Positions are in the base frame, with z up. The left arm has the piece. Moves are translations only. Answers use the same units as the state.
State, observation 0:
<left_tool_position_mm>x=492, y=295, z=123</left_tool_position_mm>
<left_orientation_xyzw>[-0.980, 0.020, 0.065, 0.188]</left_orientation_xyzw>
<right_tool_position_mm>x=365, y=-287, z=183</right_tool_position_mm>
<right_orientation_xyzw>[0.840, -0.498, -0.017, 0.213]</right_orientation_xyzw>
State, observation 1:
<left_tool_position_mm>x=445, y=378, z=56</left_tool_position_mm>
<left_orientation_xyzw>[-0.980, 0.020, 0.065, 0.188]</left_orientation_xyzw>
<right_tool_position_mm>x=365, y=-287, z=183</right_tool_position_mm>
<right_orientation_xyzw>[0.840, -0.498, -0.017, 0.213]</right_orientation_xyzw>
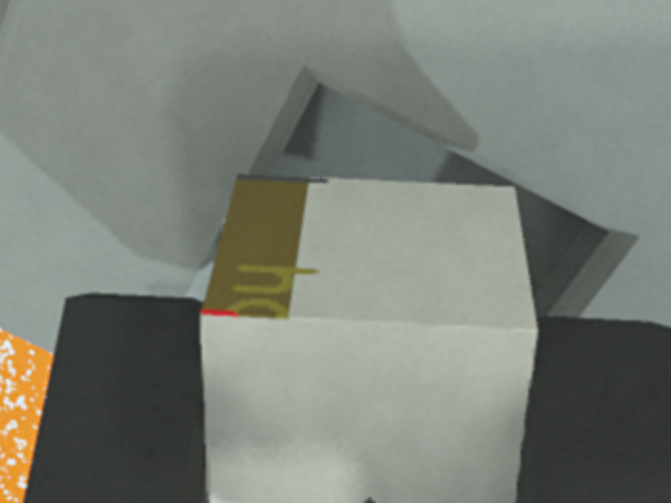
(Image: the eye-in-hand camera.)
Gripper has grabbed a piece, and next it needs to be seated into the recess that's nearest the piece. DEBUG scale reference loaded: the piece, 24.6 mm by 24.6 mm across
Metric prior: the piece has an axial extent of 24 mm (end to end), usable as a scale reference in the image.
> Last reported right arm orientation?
[0.840, -0.498, -0.017, 0.213]

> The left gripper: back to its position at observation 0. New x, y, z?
x=492, y=295, z=123

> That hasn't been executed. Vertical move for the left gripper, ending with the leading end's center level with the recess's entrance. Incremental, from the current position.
x=0, y=0, z=-5

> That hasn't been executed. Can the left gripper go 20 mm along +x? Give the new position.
x=465, y=378, z=56
